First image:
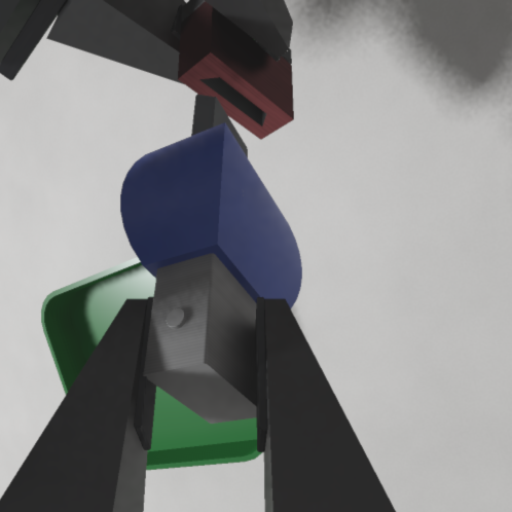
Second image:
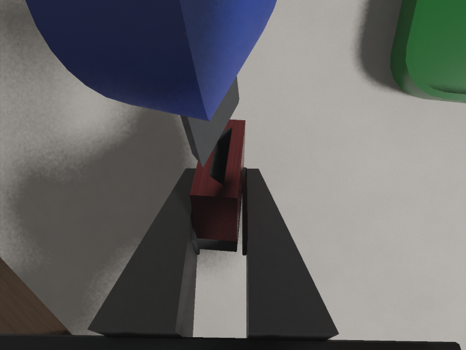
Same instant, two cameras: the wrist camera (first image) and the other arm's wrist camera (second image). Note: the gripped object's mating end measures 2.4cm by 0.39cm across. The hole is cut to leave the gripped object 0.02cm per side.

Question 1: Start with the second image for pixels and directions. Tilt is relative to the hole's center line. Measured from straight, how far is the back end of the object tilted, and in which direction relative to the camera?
7°, toward the camera

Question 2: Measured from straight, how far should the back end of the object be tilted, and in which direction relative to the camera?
7°, away from the camera

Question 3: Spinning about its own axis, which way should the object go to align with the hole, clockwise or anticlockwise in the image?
It should go anticlockwise.

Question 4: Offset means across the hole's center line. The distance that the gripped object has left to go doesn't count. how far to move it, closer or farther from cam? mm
farther, 4.9 mm

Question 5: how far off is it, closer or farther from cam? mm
closer, 4.9 mm

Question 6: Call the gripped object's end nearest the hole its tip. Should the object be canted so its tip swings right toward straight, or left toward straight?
Left

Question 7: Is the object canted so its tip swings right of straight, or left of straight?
Right

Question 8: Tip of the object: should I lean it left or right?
Left.

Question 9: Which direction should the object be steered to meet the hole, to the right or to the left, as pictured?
It should be steered to the right.

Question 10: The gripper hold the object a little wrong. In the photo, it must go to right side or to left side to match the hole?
Right side
